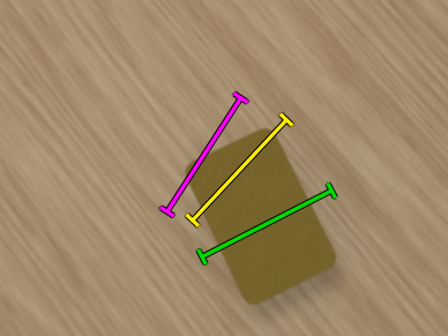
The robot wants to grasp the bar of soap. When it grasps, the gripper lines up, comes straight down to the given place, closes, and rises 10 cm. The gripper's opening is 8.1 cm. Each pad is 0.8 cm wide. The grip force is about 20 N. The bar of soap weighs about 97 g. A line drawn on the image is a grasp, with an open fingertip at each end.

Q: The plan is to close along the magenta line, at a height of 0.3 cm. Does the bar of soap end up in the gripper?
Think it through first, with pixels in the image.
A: Open fingertips: (167, 211) and (240, 97)
Way in: clear.
The fingers overlap it by 2.3 cm from their tips.
They meet a corner or a slope.
That's too steep for friction to hold.
Answer: No.
